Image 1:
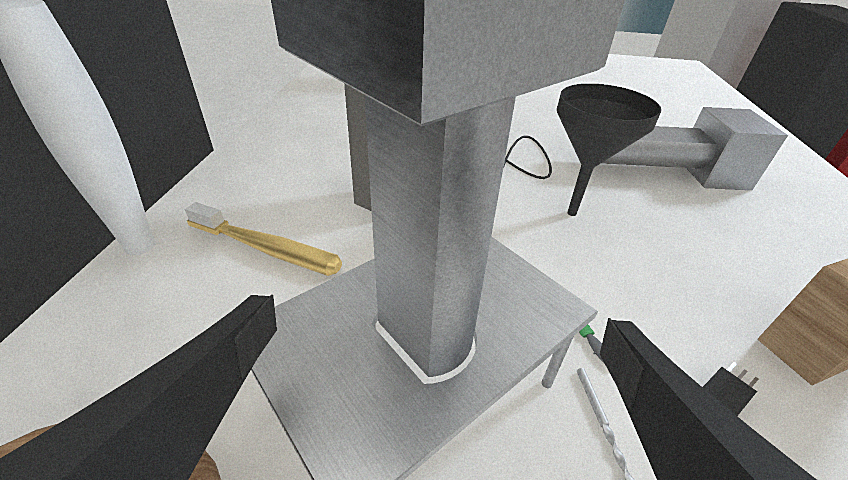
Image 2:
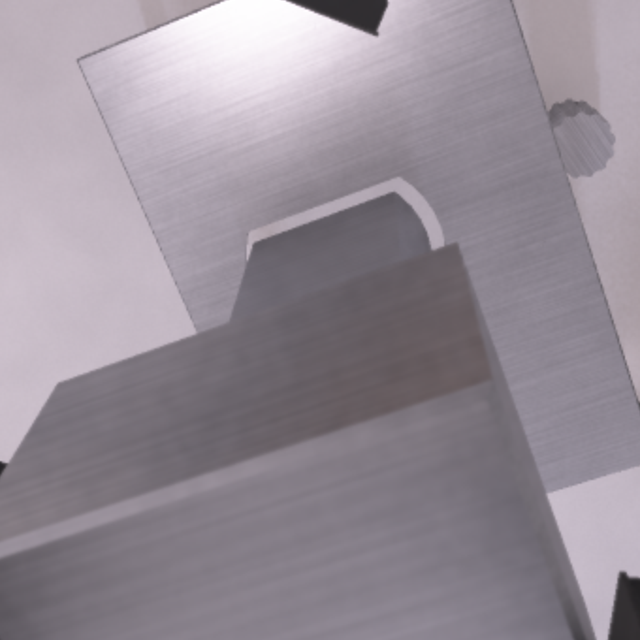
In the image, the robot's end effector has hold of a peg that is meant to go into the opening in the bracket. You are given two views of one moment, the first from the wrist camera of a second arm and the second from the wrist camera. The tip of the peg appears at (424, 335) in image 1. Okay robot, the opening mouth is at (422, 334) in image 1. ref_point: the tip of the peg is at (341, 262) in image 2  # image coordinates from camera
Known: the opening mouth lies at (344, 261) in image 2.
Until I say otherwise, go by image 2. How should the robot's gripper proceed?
It's lined up and straight, so push it straight in.

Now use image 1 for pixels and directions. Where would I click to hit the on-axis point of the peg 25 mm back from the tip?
(426, 287)

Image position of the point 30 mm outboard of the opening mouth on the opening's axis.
(426, 276)

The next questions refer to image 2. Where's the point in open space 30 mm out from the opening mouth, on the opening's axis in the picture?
(340, 312)

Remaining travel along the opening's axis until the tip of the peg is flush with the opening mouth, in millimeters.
0.3 mm

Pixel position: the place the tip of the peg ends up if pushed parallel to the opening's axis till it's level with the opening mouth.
(341, 262)

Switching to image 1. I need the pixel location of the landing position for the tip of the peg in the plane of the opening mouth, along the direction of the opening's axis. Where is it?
(423, 335)
